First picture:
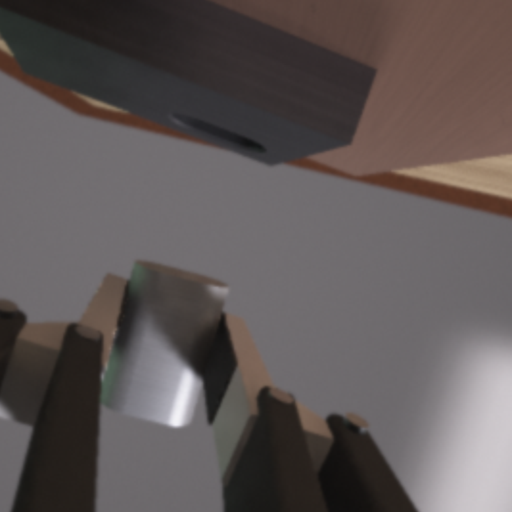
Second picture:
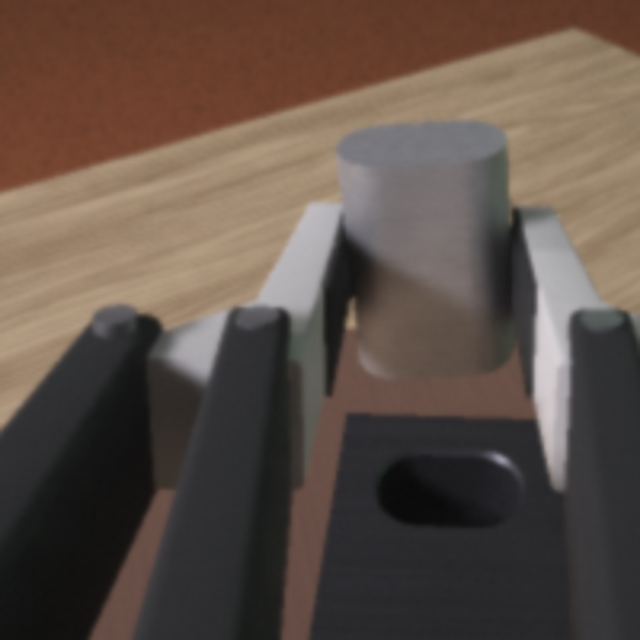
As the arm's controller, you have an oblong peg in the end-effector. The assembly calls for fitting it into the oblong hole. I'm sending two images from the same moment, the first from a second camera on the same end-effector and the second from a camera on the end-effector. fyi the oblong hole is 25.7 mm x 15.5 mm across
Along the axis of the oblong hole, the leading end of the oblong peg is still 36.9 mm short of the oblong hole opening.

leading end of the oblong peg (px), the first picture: (182, 273)
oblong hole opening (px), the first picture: (217, 133)
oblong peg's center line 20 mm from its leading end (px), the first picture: (160, 349)
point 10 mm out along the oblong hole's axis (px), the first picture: (204, 169)
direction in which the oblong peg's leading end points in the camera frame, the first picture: [0.27, -0.96, -0.07]
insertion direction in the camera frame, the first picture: [0.33, -0.94, 0.01]
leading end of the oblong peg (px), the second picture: (437, 348)
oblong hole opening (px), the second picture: (449, 486)
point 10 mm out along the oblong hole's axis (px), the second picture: (450, 445)
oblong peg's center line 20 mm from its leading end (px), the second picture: (428, 236)
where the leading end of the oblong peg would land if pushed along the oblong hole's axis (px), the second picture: (433, 514)
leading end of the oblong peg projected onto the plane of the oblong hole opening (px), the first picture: (231, 134)

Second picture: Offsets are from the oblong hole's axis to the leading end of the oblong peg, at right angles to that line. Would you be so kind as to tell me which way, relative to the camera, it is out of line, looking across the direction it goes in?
Toward the camera

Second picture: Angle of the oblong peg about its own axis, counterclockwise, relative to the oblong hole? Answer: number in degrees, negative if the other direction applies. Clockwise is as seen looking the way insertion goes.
2.1

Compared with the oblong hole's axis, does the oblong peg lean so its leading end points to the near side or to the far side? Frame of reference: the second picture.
near side

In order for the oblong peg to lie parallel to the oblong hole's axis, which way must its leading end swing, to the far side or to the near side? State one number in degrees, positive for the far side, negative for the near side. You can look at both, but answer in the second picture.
3.8

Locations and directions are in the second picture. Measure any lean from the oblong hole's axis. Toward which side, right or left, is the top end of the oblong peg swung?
left

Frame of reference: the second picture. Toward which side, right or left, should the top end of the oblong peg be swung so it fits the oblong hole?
right

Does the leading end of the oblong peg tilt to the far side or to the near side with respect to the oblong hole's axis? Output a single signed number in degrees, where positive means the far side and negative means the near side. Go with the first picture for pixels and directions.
-4.4
